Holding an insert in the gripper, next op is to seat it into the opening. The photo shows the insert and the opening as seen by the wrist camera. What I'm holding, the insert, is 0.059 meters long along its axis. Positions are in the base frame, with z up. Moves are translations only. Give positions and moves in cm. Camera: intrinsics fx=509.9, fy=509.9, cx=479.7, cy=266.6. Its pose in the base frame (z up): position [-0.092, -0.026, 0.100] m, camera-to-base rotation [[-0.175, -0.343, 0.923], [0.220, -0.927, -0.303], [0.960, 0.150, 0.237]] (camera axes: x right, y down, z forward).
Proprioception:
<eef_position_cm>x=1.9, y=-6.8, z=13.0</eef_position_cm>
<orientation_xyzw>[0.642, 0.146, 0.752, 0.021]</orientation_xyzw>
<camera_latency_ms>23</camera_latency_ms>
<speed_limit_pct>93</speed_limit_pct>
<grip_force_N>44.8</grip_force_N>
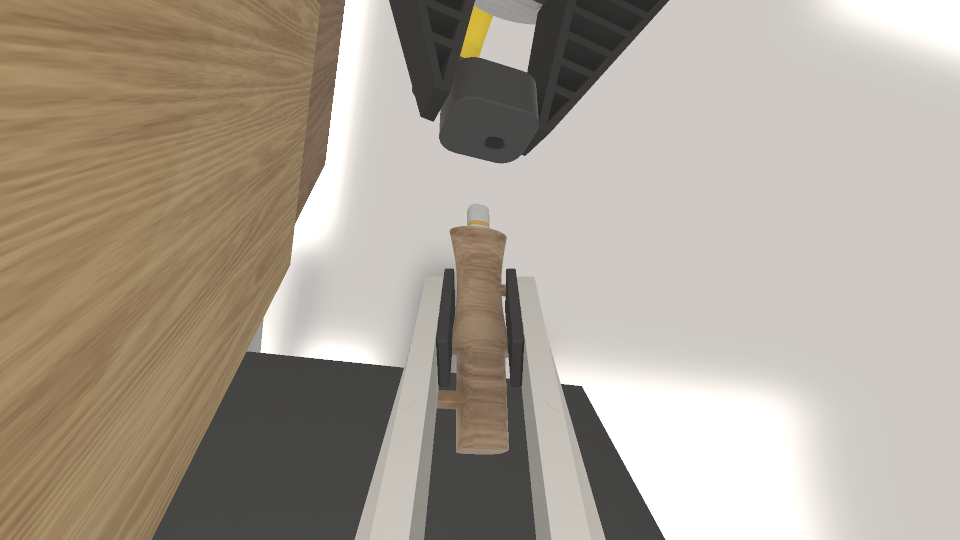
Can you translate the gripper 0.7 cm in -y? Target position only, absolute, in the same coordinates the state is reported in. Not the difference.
x=1.9, y=-7.5, z=13.0
